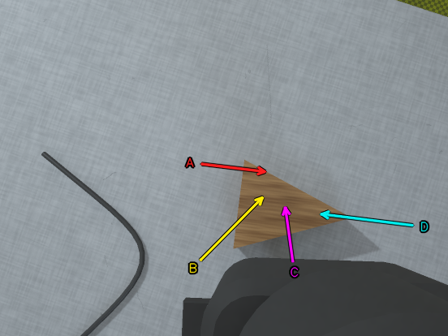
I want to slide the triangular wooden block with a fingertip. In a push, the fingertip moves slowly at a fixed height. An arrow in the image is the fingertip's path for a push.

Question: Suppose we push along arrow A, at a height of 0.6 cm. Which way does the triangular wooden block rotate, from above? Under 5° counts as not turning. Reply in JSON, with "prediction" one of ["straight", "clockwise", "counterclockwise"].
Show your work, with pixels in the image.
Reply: The push goes from (201, 163) to (264, 171).
In the image, it goes mostly right.
The center of mass is at (275, 208).
The push's line passes above the center of mass.
Pushing right, above the center of mass, turns it clockwise.
Answer: {"prediction": "clockwise"}
